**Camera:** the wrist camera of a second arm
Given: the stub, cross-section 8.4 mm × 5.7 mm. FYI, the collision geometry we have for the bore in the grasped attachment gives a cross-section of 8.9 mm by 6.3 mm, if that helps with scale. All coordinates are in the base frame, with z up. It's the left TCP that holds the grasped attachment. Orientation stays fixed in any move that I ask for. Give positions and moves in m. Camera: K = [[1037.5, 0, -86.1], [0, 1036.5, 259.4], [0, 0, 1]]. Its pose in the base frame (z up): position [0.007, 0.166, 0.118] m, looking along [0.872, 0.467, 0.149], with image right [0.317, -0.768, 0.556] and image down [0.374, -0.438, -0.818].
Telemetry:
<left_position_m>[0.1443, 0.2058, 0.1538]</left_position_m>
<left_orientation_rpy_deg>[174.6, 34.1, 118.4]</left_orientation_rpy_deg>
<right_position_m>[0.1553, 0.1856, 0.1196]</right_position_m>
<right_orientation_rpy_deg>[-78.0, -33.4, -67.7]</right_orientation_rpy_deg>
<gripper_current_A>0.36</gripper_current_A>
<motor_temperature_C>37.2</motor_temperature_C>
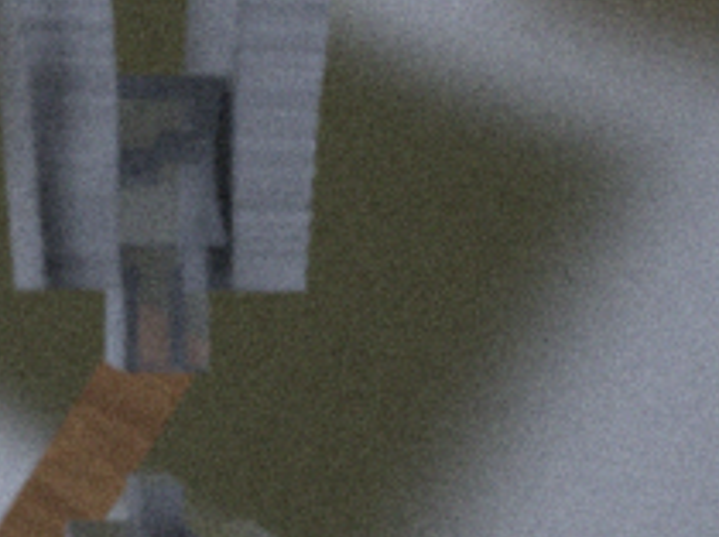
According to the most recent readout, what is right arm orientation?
[-78.0, -33.4, -67.7]
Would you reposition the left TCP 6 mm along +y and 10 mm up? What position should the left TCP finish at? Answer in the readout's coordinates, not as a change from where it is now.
[0.1443, 0.2118, 0.1638]
